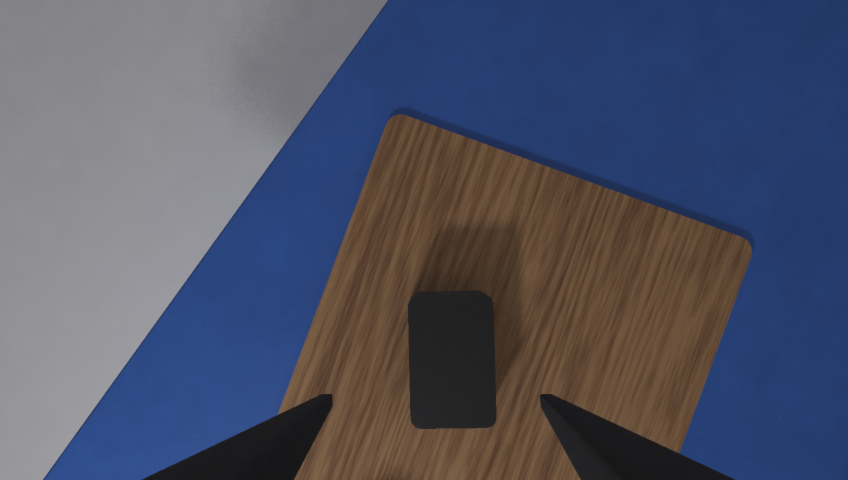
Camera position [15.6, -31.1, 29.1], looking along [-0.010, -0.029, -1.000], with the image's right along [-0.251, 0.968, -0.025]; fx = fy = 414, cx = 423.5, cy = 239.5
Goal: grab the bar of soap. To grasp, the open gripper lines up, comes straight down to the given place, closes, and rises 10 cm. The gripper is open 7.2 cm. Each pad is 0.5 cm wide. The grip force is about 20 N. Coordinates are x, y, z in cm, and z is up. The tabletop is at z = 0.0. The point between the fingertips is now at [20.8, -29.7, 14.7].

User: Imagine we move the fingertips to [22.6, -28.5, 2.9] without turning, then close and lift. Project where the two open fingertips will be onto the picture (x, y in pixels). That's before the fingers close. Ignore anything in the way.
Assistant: [390, 363] and [504, 363]

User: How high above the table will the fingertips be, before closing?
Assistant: 2.9 cm

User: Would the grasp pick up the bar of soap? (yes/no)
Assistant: no

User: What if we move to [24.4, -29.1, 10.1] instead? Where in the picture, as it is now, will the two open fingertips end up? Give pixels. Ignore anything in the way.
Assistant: [348, 443] and [506, 443]

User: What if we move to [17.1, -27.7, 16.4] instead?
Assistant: [411, 322] and [649, 321]

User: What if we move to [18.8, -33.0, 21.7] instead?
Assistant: [88, 387] and [486, 387]
